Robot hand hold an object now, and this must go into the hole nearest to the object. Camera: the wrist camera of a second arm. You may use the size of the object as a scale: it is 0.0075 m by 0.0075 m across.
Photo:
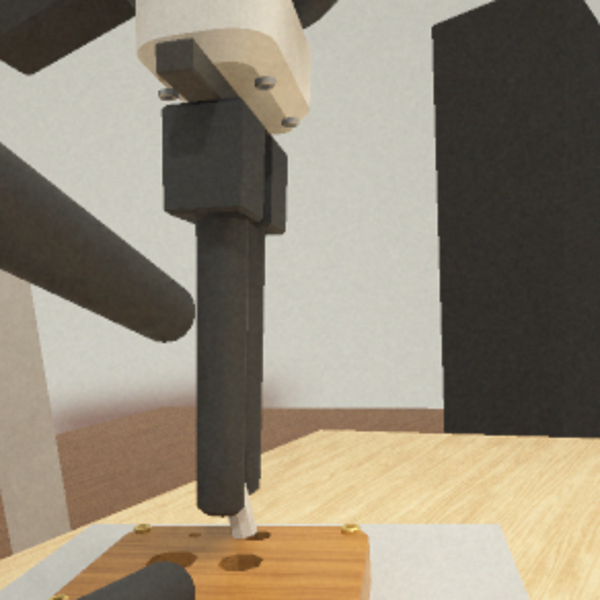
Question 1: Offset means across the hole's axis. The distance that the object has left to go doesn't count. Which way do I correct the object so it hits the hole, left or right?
right

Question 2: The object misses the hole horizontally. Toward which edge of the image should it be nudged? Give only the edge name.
right

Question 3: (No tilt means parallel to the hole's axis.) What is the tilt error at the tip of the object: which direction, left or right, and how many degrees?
Right, 8°
